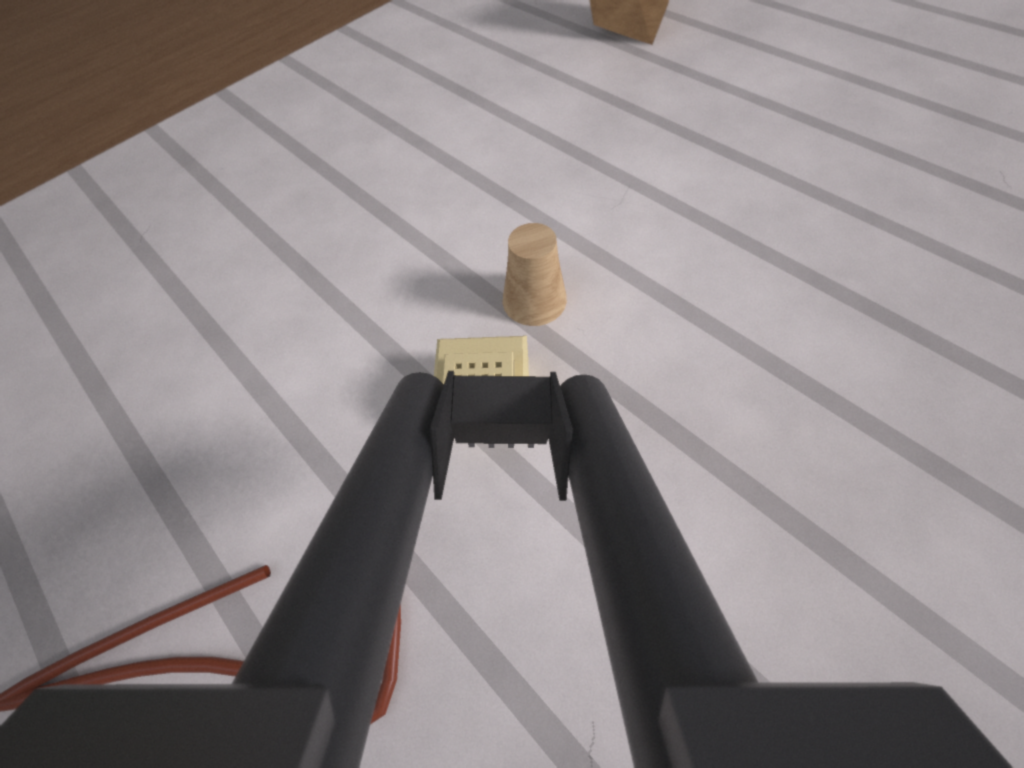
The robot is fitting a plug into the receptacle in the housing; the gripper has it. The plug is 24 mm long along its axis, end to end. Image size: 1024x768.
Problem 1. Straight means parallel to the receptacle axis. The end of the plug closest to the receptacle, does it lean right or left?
It leans left.

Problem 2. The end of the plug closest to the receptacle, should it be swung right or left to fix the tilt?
It should be swung right.

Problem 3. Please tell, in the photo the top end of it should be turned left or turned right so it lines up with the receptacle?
left

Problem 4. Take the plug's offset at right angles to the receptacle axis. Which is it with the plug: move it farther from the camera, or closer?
Move it farther from the camera, 42.1 mm.

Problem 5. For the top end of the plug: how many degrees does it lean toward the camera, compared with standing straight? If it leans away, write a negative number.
+4°

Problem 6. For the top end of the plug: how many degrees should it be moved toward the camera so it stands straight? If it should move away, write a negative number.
-4°

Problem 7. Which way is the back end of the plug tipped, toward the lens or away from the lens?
Toward the lens

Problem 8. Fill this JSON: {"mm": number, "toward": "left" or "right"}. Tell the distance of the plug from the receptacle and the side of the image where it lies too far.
{"mm": 1.9, "toward": "right"}

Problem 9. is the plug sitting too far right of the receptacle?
yes

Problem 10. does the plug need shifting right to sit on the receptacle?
no
